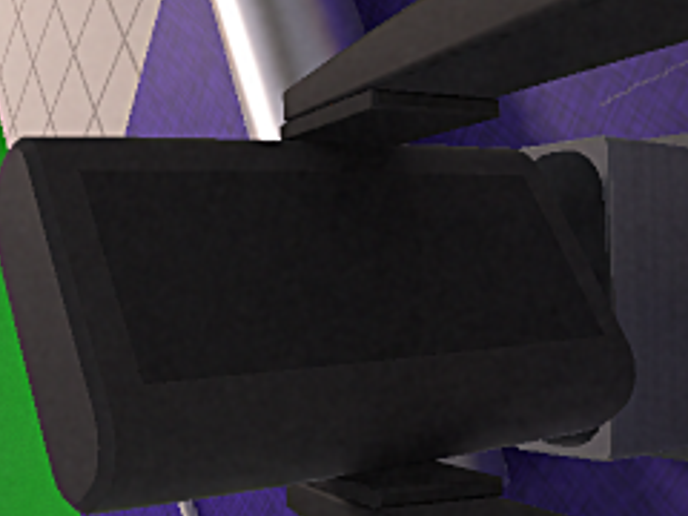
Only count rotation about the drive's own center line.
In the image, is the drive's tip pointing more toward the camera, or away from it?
Away

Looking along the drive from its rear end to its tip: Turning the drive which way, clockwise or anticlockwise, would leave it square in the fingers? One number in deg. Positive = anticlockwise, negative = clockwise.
-32

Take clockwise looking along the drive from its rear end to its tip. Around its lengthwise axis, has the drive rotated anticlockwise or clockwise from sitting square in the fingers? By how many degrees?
32 degrees anticlockwise

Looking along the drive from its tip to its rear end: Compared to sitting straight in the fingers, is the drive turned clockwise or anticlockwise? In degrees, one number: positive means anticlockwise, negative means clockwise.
-32

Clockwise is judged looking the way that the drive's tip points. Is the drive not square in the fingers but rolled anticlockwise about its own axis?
Yes
